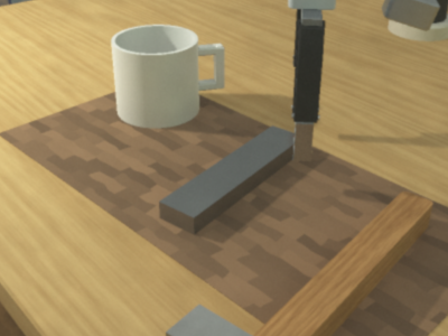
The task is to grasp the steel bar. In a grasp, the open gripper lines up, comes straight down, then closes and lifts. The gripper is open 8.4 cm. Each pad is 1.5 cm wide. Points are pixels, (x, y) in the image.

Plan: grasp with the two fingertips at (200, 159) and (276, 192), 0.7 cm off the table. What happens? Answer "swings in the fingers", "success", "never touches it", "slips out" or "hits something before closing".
success
